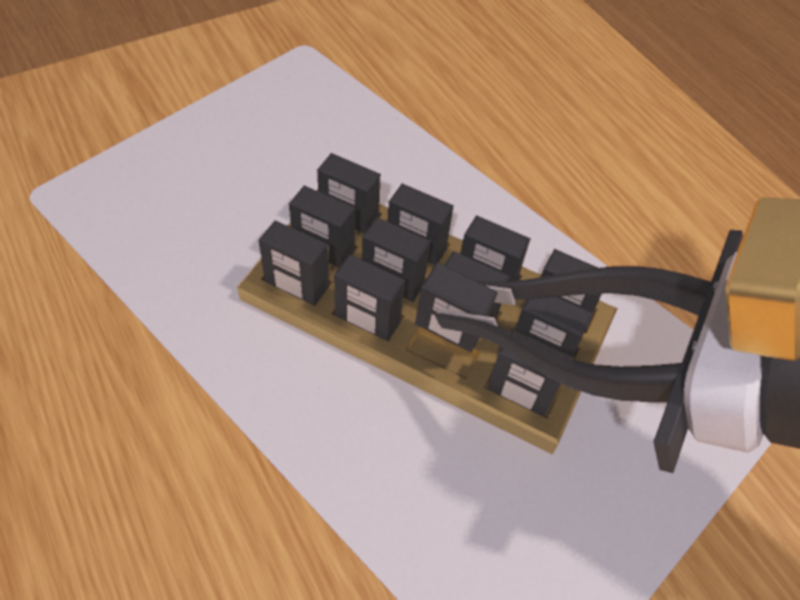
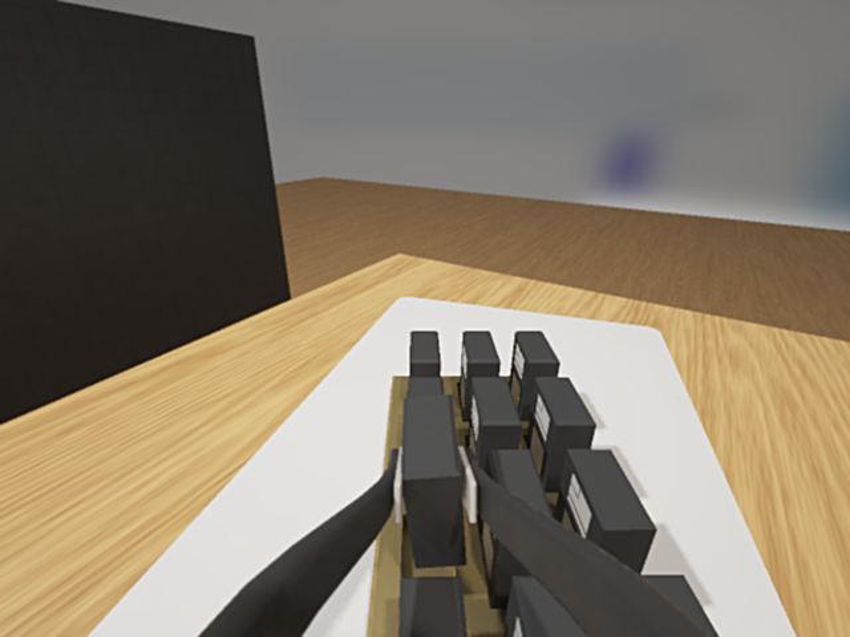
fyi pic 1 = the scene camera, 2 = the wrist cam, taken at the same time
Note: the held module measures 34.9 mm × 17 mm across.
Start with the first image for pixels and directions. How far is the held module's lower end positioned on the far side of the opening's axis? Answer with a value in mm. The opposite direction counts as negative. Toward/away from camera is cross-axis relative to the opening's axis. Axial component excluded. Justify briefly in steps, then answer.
The first image: bottom at (449, 327), opening at (443, 350)
The second image: bottom at (438, 521), opening at (427, 556)
Let g be the gap along the axis, d the offset away from the first image's camera, and s the offset to the right in the first image
s ≈ 0.8 mm
In the first image it looks 13.2 mm out along the axis: 0.51 g + 0.86 d = 13.2
In the second image it looks 3.9 mm across the axis (right is positive): 0.95 d + 0.31 s = 3.9
Solving: g = 19.4 mm, d = 3.8 mm
Final answer: 3.8
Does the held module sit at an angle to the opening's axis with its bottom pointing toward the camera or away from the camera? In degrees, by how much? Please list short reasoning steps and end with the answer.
If it were straight, the held module would be seen about 33° from end-on
It's seen about 27° from end-on
Its top leans 33 - 27 = 6° toward the camera, so its bottom points away from the camera
Final answer: Away, 6 deg
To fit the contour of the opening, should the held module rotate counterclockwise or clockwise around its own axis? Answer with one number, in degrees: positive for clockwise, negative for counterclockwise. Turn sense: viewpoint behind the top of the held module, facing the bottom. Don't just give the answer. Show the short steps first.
Across its bottom, its midline runs from (423, 314) to (475, 340)
Matched to the opening, that would run from (423, 314) to (475, 340)
So it's rolled about 0°
Final answer: 0
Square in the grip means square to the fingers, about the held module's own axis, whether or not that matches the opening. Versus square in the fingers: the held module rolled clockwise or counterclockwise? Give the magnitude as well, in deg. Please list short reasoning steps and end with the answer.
Across its bottom, its midline runs from (423, 314) to (475, 340)
Square in the fingers, that would run from (423, 314) to (475, 340)
So it's rolled about 0°
Final answer: 0 deg
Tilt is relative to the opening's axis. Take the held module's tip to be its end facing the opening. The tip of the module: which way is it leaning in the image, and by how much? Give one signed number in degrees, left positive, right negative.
2°
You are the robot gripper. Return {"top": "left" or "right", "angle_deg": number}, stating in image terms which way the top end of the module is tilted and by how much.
{"top": "right", "angle_deg": 2}
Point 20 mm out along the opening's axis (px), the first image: (446, 332)
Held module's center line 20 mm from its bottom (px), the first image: (453, 311)
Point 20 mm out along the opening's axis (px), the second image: (428, 520)
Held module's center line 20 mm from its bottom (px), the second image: (434, 484)
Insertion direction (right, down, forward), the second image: [-0.01, 0.90, 0.43]
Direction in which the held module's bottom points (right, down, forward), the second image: [0.09, 0.87, 0.49]
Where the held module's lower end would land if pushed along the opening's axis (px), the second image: (437, 555)
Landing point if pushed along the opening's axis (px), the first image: (445, 345)
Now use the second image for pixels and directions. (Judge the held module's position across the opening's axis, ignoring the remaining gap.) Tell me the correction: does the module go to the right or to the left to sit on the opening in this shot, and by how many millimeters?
To the left, 3.9 millimeters
